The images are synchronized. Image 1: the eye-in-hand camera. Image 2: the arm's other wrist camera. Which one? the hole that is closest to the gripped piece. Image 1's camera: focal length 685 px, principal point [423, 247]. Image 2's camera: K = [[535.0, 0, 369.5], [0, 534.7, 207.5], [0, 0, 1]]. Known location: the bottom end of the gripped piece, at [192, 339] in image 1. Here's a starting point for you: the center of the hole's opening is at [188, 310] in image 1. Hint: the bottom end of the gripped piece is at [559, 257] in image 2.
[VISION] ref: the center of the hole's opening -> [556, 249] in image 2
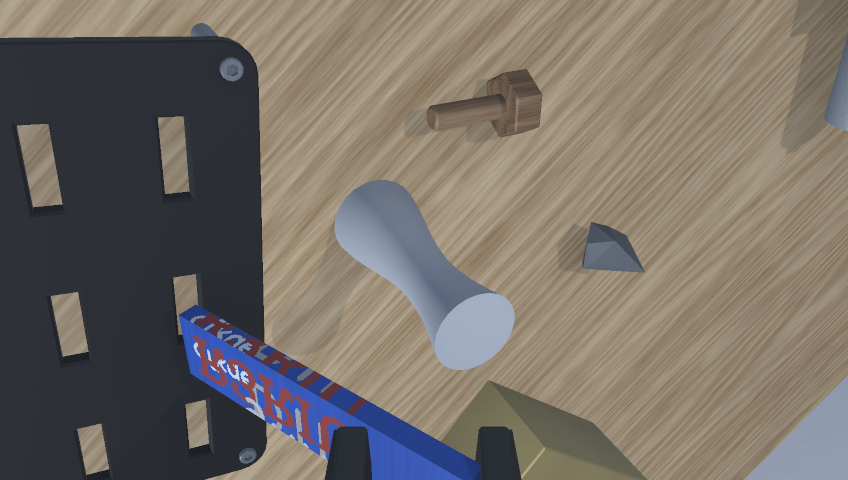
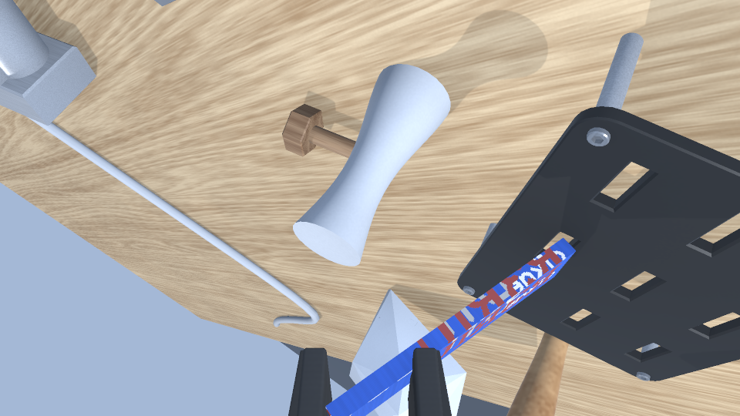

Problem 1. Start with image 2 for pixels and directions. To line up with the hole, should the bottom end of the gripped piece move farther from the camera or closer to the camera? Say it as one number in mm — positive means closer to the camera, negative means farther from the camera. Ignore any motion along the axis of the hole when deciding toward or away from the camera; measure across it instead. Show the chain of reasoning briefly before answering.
Image 2: tip at [559, 257], hole at [556, 249]
Image 1: tip at [192, 339], hole at [188, 310]
Let g be the gap along the axis, d the offset away from image 2's camera, and s the offset to the right in image 2
s ≈ 1.5 mm
In image 2 it looks 2.0 mm out along the axis: 0.87 g + 0.5 d = 2.0
In image 1 it looks 6.5 mm out along the axis: 0.56 g - 0.82 d + 0.05 s = 6.5
Solving: g = 4.9 mm, d = -4.5 mm
Answer: -4.5
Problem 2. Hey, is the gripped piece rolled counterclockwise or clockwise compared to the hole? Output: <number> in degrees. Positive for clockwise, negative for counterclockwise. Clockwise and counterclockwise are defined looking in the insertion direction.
-5
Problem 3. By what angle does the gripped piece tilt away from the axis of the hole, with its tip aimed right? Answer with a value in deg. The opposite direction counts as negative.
+28
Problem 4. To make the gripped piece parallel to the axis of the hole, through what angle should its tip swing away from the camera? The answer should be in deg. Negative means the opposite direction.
-7
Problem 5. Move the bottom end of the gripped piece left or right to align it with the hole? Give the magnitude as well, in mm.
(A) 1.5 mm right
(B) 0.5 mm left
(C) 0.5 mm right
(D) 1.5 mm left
D
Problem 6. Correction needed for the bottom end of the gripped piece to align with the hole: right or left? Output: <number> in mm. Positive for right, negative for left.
-1.5
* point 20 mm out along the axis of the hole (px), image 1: [206, 362]
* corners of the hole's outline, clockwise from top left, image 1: [173, 278], [198, 275], [203, 339], [179, 343]
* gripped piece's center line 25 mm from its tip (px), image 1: [271, 386]
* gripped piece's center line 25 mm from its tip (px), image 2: [491, 306]
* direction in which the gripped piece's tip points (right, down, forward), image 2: [0.82, -0.48, 0.31]
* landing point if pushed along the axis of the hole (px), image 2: [564, 243]
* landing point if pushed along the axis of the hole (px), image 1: [188, 327]
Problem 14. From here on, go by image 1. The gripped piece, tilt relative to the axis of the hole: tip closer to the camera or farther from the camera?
closer
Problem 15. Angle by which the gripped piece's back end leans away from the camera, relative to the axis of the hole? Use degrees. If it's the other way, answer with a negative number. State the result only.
+5
